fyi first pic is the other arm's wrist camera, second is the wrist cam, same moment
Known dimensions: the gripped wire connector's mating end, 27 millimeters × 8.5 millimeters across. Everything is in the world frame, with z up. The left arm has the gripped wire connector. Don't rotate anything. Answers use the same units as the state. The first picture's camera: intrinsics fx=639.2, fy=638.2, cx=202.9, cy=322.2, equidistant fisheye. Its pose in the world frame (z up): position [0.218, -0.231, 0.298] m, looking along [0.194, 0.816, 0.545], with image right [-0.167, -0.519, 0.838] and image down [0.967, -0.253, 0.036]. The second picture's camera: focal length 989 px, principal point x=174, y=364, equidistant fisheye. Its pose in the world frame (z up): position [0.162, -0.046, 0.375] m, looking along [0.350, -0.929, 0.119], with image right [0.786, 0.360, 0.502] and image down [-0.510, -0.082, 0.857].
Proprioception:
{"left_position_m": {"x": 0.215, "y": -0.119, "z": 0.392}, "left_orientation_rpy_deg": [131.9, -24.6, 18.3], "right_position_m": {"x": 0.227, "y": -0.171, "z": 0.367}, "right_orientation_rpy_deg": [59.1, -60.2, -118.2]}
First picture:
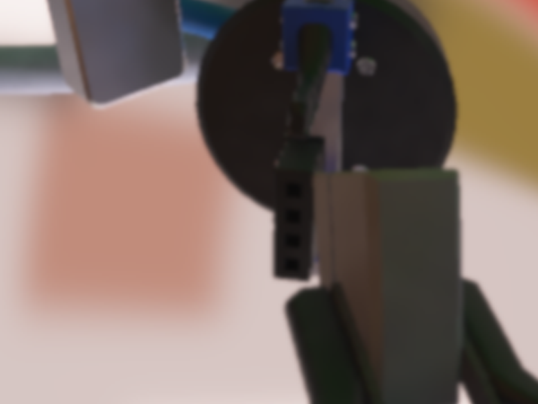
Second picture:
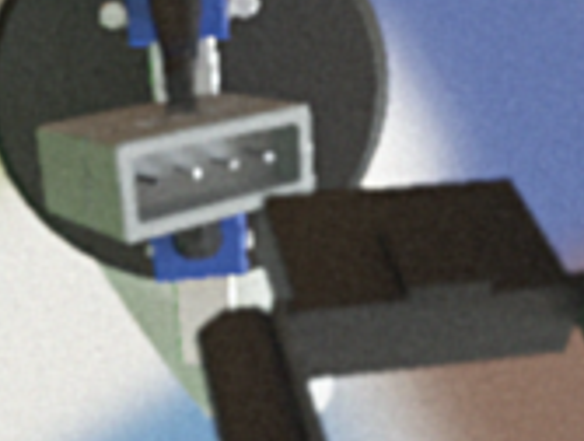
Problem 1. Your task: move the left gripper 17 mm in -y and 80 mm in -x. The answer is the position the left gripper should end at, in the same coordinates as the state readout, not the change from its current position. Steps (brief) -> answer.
Now at {"x": 0.215, "y": -0.119, "z": 0.392}
Move by {"x": -0.080, "y": -0.017, "z": 0.000}
x: 0.215 - 0.080 = 0.135
y: -0.119 - 0.017 = -0.136
z: 0.392 + 0.000 = 0.392
Final answer: {"x": 0.135, "y": -0.136, "z": 0.392}
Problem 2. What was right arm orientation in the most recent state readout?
[59.1, -60.2, -118.2]
